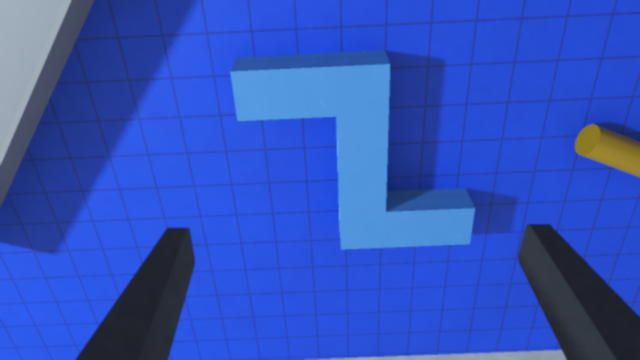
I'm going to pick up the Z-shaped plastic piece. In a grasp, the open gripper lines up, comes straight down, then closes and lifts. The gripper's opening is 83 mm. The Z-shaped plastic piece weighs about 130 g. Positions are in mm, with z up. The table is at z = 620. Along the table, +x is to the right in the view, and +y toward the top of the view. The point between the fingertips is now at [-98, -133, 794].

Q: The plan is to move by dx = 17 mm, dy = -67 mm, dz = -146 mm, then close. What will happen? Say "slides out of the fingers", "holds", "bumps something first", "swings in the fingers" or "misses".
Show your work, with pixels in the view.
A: Open fingertips: [291, 172] and [436, 171]
Their height above the table: 28 mm
Way in: clear.
Between the pads: nothing. They close 5 mm short of it.
Answer: misses
